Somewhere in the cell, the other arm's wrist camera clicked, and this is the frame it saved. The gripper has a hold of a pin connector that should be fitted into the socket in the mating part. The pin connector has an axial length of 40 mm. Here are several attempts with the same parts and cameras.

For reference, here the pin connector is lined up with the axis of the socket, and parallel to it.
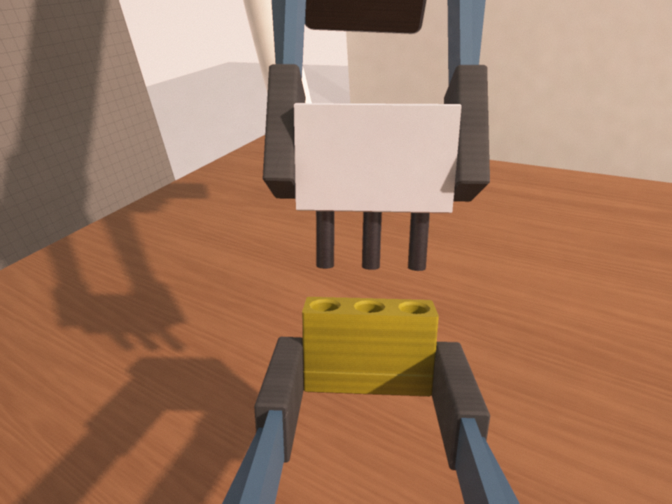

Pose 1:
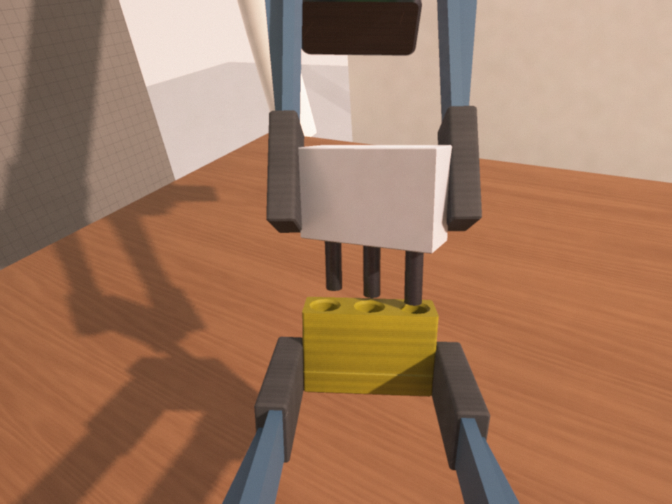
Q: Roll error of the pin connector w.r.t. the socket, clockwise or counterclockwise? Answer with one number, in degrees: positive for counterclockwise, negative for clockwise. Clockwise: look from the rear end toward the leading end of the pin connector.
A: -26
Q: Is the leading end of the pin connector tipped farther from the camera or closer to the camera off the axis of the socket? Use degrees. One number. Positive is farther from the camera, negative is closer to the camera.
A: 0
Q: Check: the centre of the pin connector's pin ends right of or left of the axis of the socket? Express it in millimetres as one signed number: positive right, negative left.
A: +0.5

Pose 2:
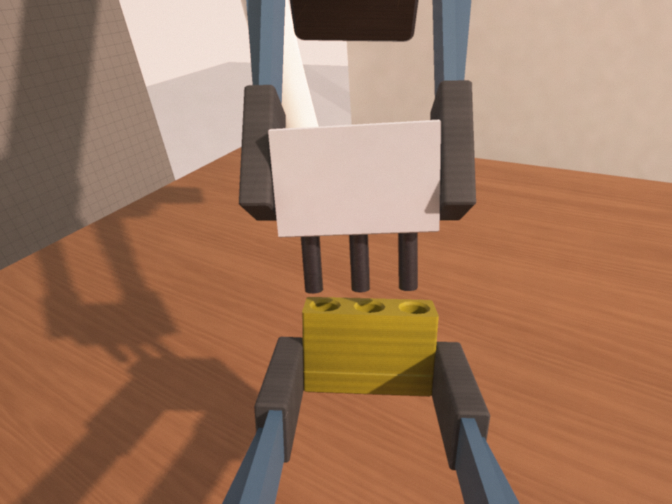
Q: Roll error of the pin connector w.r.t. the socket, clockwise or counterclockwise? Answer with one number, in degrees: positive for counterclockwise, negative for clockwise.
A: -1
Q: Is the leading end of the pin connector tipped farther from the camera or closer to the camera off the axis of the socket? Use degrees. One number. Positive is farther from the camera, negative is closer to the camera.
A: 0
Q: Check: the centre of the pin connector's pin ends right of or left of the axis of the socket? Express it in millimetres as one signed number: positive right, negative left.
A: -2.4

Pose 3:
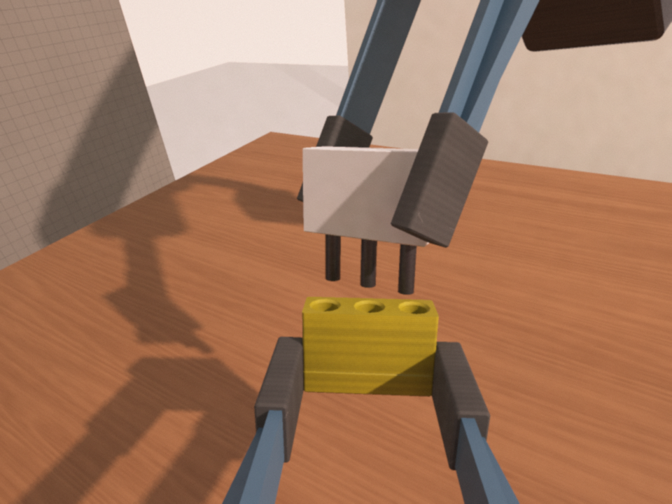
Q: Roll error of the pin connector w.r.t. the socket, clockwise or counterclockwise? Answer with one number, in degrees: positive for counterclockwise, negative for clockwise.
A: -24
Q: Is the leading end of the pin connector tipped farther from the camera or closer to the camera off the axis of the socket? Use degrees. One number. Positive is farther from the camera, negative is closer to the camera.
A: 0
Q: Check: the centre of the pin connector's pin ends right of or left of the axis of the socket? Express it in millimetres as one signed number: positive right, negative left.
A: -0.6

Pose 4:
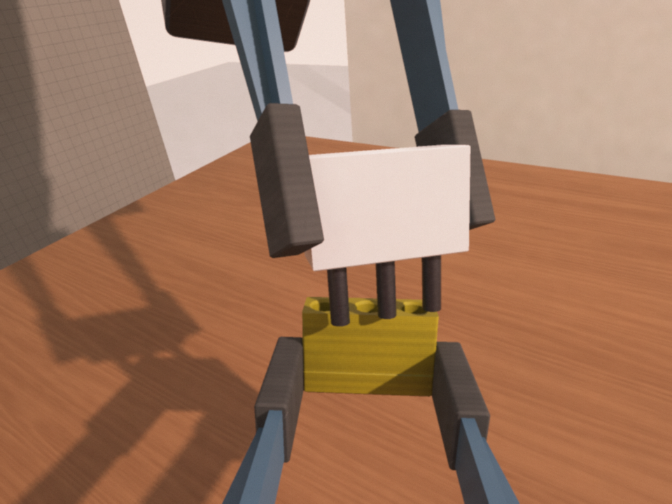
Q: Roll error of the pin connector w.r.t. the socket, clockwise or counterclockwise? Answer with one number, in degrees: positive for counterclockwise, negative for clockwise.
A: +15
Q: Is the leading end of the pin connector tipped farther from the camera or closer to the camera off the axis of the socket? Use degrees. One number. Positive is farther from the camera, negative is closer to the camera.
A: -1
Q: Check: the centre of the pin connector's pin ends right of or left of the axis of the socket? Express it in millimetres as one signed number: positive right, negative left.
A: +4.6

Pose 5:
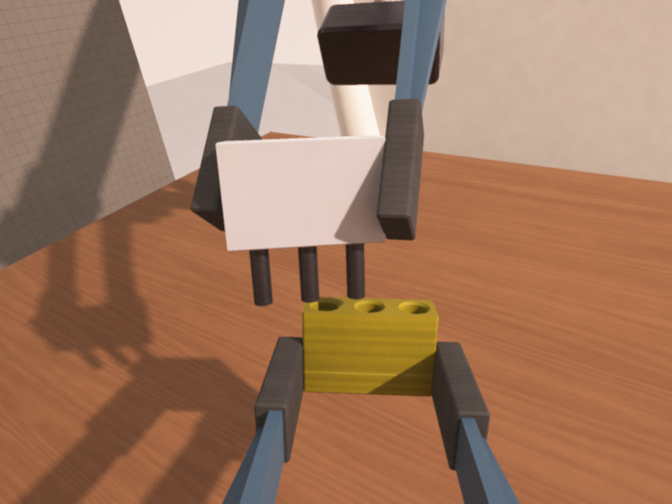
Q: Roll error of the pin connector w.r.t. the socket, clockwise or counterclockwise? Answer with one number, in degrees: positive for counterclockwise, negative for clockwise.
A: +9
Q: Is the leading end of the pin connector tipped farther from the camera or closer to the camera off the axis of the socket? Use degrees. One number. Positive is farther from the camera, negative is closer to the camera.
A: 0
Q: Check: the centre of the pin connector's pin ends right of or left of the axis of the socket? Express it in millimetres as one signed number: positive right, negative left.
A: -15.7

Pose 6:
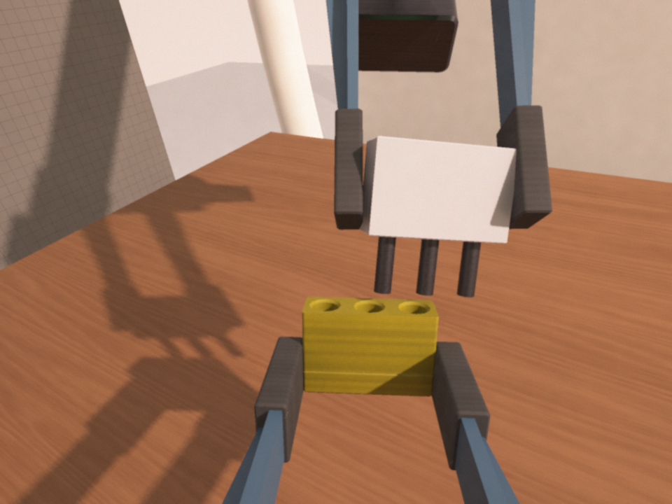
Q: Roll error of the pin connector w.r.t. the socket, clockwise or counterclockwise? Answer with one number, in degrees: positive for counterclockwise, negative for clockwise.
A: +10
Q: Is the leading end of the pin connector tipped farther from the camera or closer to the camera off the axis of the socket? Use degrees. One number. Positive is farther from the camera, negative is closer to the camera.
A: -8
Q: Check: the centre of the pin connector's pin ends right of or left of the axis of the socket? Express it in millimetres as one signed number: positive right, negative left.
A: +14.7

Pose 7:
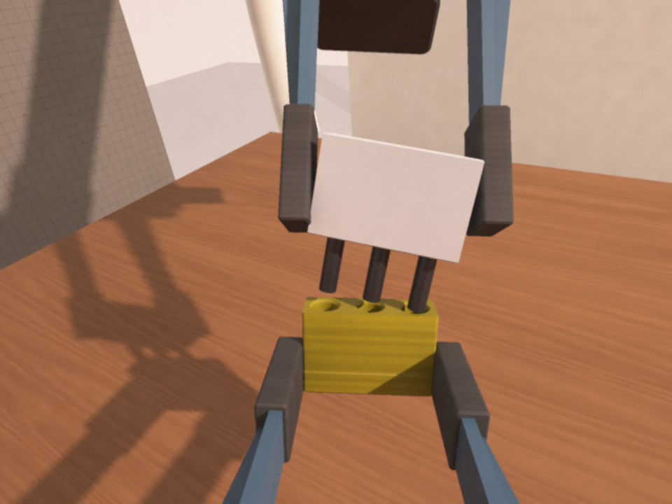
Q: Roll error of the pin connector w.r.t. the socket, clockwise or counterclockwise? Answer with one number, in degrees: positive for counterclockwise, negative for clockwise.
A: -6
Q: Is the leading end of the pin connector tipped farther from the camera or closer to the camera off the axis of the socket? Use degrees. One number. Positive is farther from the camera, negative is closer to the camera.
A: -1
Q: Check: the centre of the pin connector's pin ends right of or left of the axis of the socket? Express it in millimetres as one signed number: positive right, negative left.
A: +0.4
